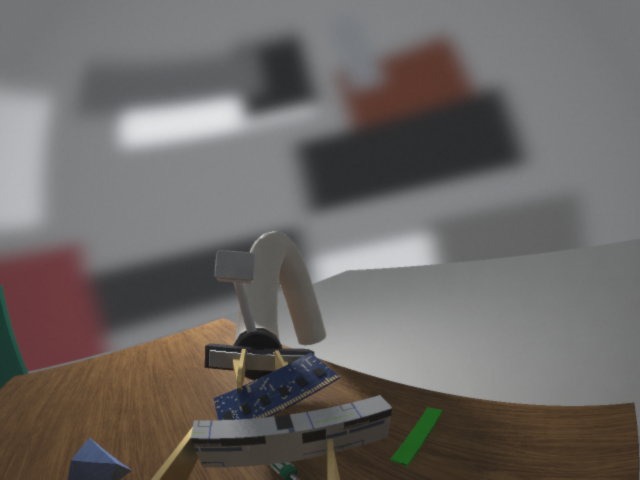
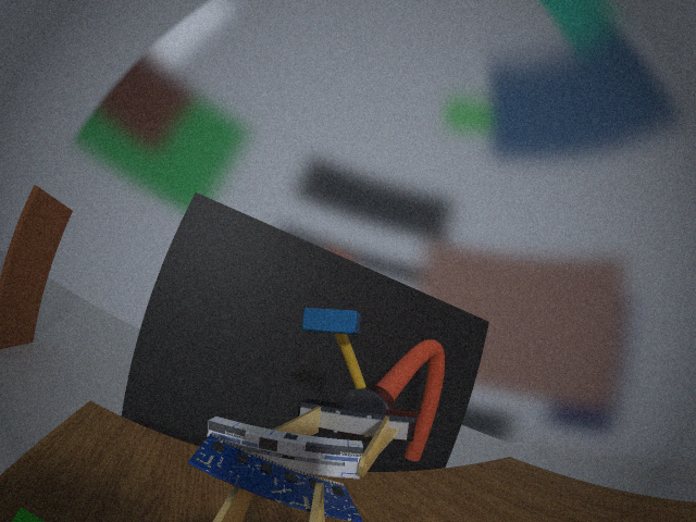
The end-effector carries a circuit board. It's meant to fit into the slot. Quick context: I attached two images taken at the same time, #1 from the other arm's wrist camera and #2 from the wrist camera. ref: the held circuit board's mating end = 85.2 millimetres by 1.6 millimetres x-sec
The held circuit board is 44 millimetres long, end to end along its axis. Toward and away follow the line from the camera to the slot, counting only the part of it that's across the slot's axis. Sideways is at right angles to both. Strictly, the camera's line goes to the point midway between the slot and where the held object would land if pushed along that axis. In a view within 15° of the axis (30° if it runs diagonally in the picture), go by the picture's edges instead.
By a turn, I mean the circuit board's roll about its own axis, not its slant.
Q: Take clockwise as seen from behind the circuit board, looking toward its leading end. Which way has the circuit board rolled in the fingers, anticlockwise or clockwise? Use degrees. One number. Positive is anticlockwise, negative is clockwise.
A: -25

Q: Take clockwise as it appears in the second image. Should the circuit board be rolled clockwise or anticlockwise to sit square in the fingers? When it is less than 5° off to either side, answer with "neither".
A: Anticlockwise

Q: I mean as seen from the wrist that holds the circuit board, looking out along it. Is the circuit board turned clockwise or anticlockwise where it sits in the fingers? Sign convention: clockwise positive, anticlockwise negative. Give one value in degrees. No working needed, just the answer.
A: +25
